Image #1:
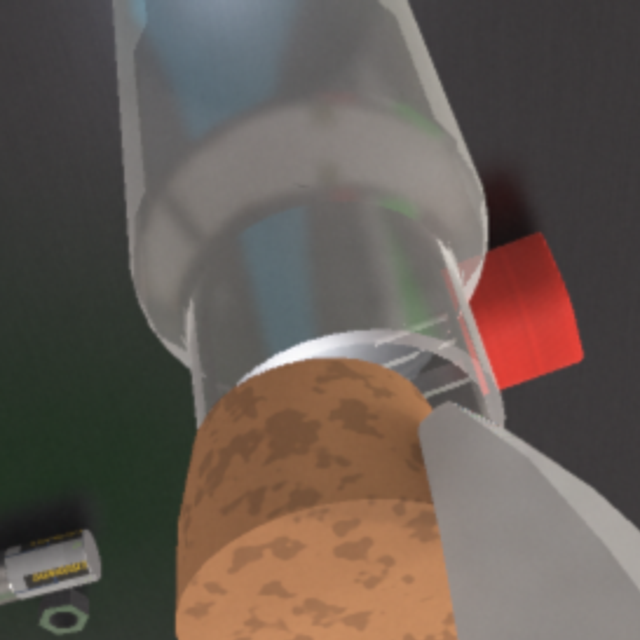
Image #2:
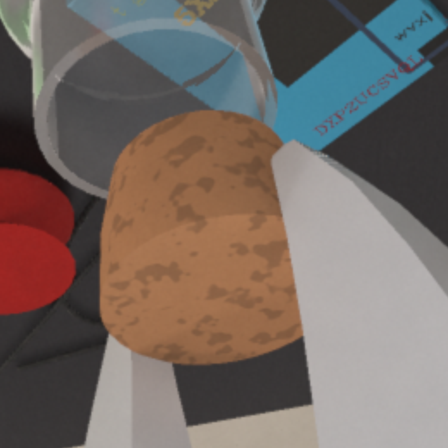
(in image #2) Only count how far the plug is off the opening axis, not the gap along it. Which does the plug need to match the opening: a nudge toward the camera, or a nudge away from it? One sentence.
It needs a nudge toward the camera.
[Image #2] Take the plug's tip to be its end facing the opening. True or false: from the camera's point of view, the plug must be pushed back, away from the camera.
False
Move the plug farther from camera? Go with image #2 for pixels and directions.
No
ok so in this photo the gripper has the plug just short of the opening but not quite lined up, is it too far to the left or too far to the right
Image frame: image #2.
too far to the right
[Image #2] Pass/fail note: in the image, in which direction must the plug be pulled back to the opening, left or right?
Left
